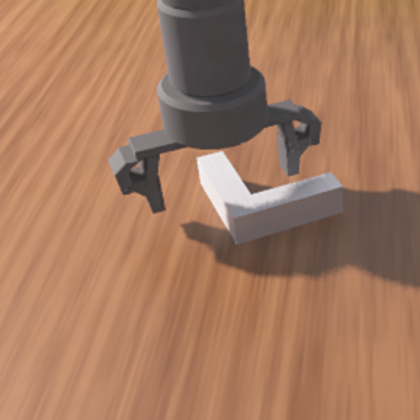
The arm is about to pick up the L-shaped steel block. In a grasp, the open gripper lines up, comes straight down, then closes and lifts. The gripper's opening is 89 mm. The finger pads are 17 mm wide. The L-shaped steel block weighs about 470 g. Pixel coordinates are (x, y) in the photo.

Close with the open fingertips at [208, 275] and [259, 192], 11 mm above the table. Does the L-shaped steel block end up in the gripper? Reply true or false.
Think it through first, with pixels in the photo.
Way in: clear.
The fingers overlap it by 12 mm from their tips.
Width at the pads: 35 mm
Once gripped, the pads press on it about 20° from head-on.
Weight: about 470 g
Center of mass: [258, 199], 19 mm horizontally from the middle of where it's gripped
The pads can hold that.
Answer: true
